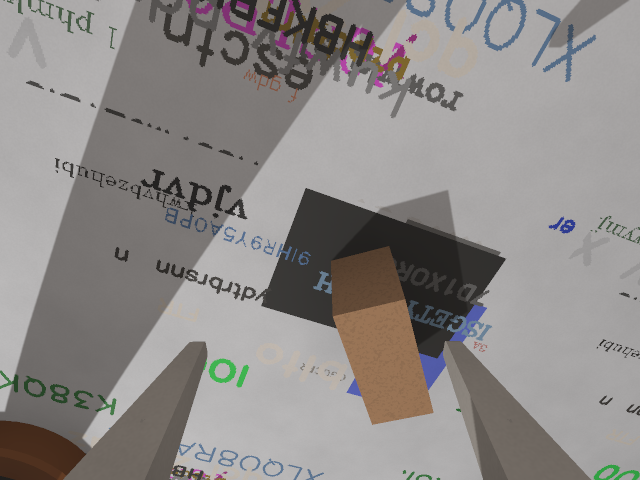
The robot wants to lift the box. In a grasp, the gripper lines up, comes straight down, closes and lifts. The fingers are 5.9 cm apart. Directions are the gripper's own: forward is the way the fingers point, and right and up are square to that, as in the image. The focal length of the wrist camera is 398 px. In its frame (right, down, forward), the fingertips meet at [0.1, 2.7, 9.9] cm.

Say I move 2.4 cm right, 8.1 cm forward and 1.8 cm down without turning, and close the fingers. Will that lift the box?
No.

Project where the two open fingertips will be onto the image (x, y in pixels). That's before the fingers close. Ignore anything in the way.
[313, 250] and [445, 249]
